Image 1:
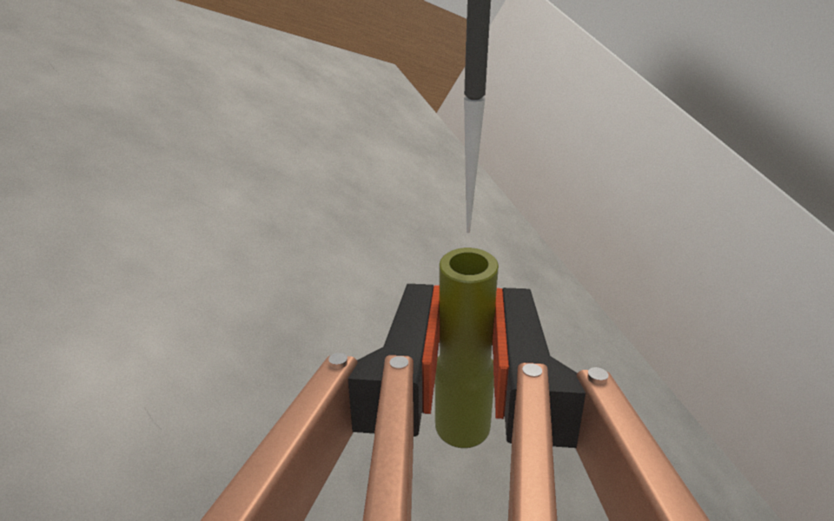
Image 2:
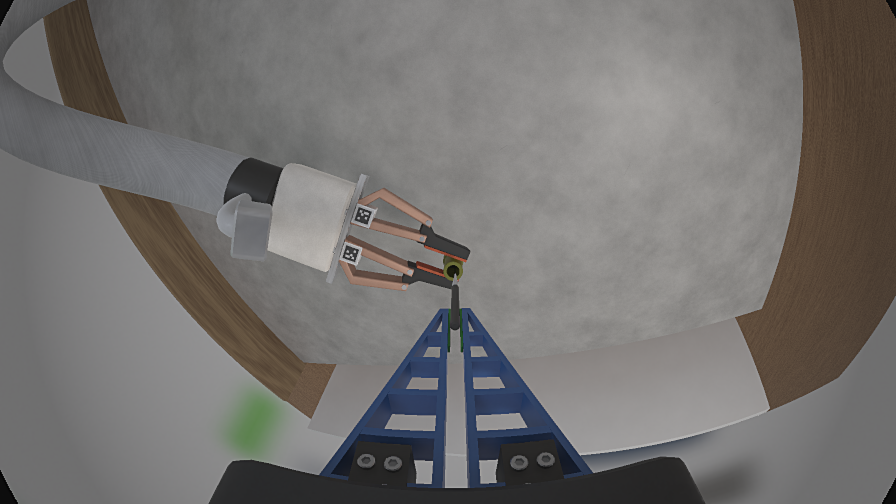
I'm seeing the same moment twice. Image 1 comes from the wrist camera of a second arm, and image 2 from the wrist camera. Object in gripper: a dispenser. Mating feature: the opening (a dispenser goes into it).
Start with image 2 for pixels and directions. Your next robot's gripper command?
It's lined up and straight, so guide it straight in.
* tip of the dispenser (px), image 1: (468, 232)
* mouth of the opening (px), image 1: (468, 263)
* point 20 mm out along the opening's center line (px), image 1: (471, 202)
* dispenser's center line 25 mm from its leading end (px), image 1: (472, 148)
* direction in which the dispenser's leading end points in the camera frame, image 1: [0.02, 0.81, 0.58]
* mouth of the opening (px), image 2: (453, 271)
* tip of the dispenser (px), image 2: (455, 274)
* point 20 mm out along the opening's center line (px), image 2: (453, 277)
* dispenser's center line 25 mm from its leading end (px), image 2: (455, 282)
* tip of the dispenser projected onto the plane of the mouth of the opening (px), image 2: (455, 271)
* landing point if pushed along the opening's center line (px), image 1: (467, 259)
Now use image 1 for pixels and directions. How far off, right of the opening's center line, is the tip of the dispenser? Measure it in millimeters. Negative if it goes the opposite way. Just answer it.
0
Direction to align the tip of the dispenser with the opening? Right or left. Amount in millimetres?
0 mm
